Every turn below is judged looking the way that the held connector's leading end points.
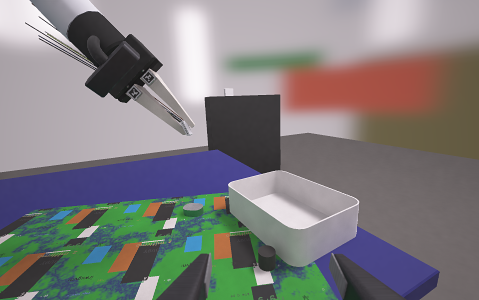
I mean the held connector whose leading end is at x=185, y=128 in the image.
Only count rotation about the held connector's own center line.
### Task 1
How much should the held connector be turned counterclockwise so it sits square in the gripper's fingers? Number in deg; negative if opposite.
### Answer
-20
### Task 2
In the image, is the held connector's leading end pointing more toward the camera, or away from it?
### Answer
Toward
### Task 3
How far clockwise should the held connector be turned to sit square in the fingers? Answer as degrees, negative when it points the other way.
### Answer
20
